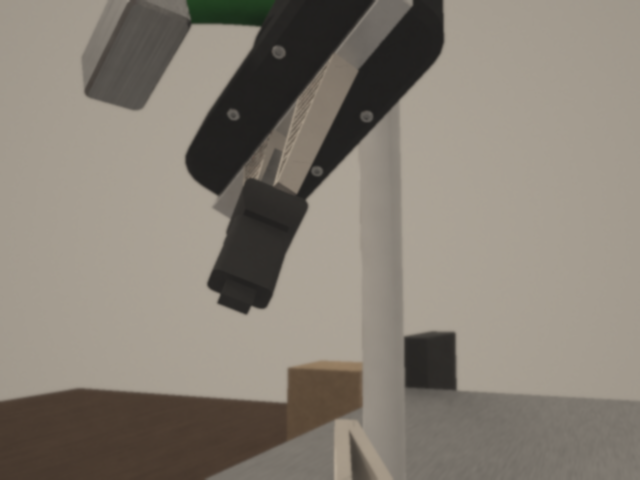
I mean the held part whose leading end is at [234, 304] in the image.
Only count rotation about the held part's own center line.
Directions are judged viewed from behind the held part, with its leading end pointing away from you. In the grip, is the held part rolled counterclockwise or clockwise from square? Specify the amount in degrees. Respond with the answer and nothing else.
clockwise, 14°

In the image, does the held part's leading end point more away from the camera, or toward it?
toward

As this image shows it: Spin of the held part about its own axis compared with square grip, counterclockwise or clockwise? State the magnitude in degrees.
counterclockwise, 14°
